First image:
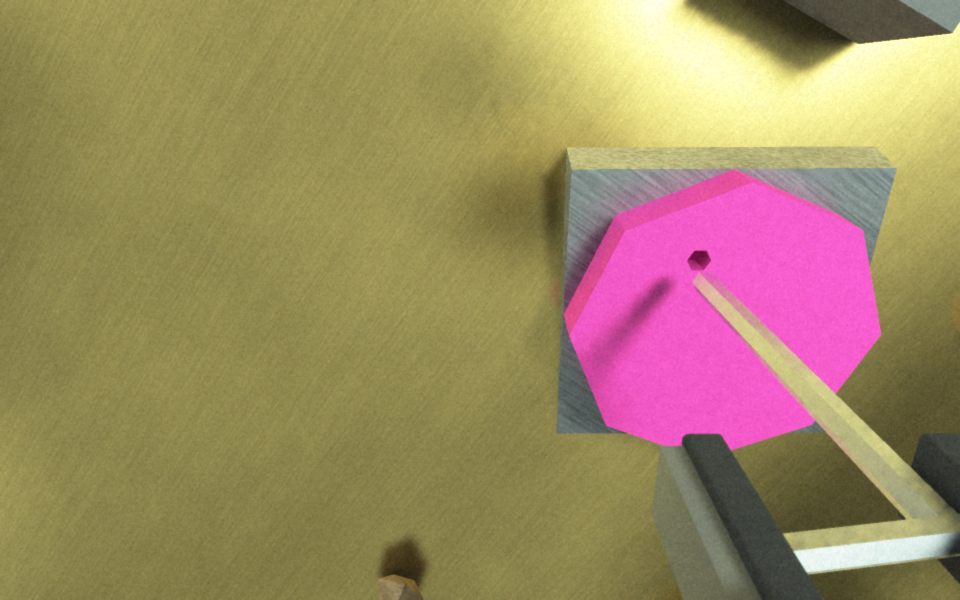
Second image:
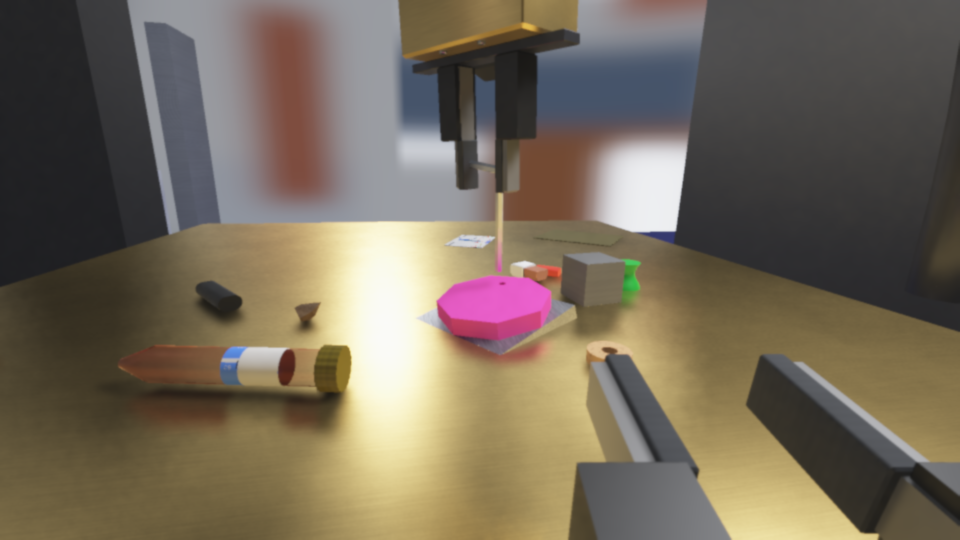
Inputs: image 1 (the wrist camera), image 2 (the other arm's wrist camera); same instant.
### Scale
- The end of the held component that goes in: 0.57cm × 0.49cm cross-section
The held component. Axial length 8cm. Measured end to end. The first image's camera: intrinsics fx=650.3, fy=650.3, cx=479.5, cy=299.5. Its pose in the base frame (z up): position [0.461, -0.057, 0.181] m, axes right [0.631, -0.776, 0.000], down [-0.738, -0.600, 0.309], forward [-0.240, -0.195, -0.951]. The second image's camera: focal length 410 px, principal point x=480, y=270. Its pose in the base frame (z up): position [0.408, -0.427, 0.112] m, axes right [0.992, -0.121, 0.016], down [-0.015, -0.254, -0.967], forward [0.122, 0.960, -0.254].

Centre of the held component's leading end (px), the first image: x=702, y=280
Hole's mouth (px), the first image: x=699, y=260
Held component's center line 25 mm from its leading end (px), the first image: x=754, y=334
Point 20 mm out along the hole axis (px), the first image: x=725, y=294
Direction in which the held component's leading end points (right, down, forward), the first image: [-0.14, -0.47, 0.87]
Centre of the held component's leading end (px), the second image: x=498, y=270
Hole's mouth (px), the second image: x=502, y=283
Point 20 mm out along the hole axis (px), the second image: x=500, y=259
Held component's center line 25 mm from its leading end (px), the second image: x=498, y=240
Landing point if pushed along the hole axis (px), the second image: x=499, y=283
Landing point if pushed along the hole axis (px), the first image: x=689, y=263
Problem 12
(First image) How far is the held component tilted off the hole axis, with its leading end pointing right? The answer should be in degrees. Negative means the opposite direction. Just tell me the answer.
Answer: -8
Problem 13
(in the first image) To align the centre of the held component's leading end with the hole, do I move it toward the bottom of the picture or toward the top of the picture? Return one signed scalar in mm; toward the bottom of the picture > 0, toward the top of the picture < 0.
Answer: -0.9
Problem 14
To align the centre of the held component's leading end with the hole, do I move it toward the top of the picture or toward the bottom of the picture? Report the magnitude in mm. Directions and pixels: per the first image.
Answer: 0.9 mm up
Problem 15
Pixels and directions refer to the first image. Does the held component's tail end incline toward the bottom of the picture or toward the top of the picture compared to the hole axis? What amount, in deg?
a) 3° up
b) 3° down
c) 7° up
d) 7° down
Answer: b
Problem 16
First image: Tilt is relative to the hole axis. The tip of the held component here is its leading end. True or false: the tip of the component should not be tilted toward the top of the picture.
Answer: True
